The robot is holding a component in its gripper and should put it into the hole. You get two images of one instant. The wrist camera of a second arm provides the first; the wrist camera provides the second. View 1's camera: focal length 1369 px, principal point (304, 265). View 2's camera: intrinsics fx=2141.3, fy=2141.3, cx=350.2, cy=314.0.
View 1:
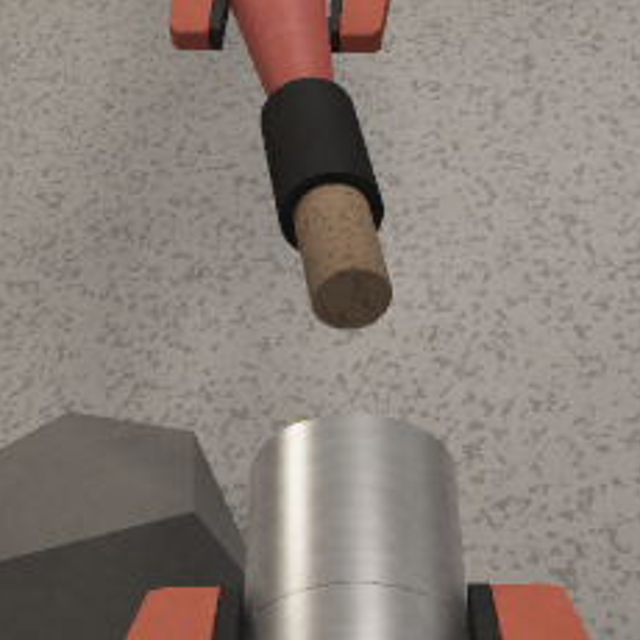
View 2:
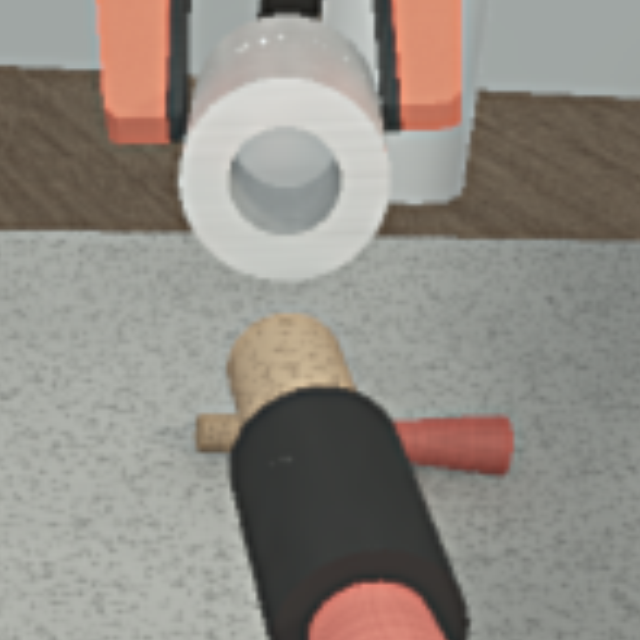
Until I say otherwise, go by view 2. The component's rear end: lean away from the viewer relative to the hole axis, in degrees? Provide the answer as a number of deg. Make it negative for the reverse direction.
7
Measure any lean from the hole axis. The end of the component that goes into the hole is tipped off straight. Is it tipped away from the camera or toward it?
toward
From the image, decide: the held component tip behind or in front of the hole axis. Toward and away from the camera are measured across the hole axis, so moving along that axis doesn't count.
Behind
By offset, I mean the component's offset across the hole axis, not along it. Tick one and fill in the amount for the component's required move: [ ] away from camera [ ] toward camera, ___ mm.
Toward camera, 7 mm
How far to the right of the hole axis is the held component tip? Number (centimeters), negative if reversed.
0.0
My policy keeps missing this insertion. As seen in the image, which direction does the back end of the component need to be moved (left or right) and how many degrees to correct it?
Left, 9 degrees
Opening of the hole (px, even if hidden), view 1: (352, 477)
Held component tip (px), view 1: (352, 300)
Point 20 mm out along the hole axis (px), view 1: (350, 329)
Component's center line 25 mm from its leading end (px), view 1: (323, 182)
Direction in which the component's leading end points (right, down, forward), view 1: [0.13, 0.61, -0.78]
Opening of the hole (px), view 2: (285, 181)
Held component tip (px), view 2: (284, 363)
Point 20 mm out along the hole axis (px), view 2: (284, 242)
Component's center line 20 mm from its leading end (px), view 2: (321, 480)
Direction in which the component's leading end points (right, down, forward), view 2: [-0.17, -0.43, 0.89]
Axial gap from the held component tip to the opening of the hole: 3.1 cm
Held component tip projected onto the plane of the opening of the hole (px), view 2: (285, 252)
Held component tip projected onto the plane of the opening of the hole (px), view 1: (356, 519)
